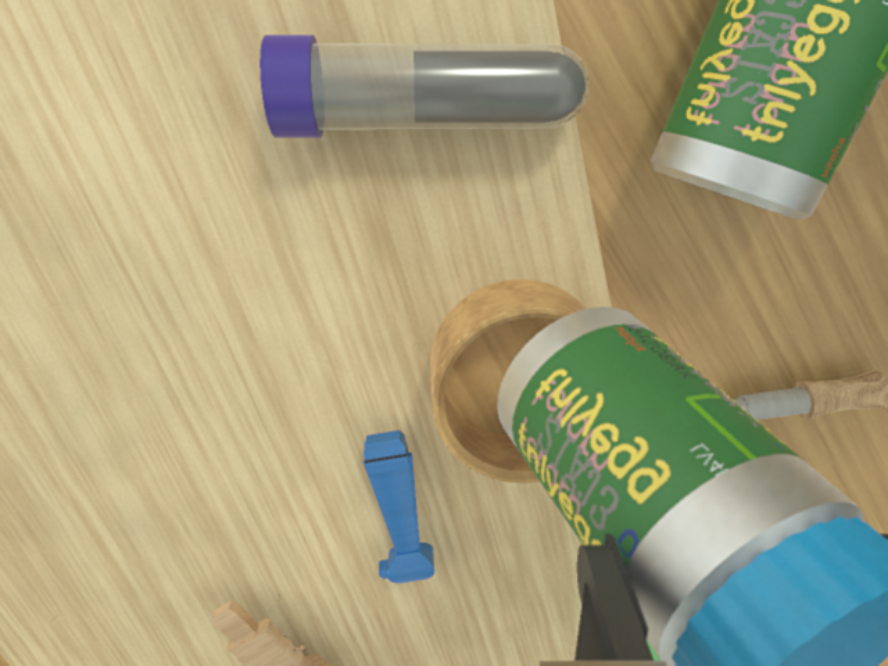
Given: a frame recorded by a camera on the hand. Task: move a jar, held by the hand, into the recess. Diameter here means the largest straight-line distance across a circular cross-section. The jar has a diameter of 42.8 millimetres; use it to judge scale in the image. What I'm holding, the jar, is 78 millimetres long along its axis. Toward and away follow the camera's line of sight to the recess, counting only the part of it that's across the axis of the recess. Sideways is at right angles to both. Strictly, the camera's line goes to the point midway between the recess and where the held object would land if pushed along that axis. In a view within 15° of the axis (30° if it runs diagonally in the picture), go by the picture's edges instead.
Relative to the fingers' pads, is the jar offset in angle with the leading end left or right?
left

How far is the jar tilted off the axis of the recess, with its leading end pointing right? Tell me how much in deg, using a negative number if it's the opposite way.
-11

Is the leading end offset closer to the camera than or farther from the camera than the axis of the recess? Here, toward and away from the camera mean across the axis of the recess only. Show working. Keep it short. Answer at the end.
Leading end at (570, 376), recess at (531, 401)
Gap along the axis ≈ 18.1 mm
Pushed straight in, it lands at (555, 348)
Its miss has a component of 38.6 px closer to the camera
Scale that way ≈ 3.13 px/mm
Offset = 38.6 / 3.13 = 12.3 mm
=> closer

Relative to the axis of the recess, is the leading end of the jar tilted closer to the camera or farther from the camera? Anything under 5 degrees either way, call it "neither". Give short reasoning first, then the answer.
Leading end at (570, 376)
50 mm back along its center line: (708, 529)
If it were straight, that would be at (638, 497)
The difference has a component of 71.4 px farther from the camera
At about 4.29 px/mm, that's 71.4 / 4.29 = 16.6 mm
Its back end leans asin(16.6 / 50) = 19° that way, so its leading end points closer to the camera
=> closer
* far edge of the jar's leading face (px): (584, 422)
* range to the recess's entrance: 18.1 cm
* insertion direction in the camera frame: [-0.05, -0.37, 0.93]
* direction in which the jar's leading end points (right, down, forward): [-0.37, -0.53, 0.76]
